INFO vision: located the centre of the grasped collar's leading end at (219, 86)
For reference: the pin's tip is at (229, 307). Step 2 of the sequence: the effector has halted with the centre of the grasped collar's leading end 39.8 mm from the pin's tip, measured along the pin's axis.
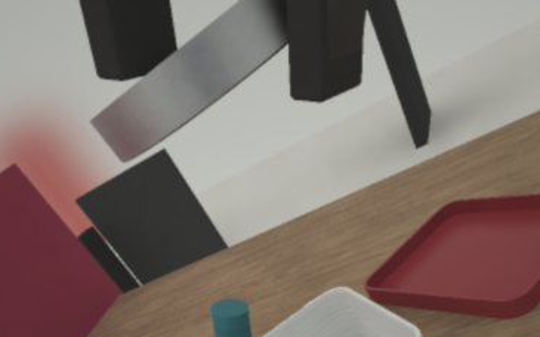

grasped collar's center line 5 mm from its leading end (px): (201, 56)
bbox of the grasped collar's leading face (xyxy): [122, 5, 325, 163]
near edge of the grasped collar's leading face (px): (216, 101)
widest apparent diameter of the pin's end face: 38 px
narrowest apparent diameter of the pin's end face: 18 px
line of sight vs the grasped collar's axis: 87°
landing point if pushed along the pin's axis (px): (242, 292)
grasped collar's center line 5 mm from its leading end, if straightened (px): (215, 51)
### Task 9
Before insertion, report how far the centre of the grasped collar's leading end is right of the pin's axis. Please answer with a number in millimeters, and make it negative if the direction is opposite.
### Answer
+3.3
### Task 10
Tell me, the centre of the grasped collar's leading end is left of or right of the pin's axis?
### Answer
right
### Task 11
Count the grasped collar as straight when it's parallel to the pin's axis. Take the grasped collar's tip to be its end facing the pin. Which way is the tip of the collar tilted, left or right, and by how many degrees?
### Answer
Right, 30 degrees
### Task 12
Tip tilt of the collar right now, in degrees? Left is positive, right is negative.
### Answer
-30°
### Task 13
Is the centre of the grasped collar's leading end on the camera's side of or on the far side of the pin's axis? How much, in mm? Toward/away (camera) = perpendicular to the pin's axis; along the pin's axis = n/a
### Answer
6.8 mm to the far side
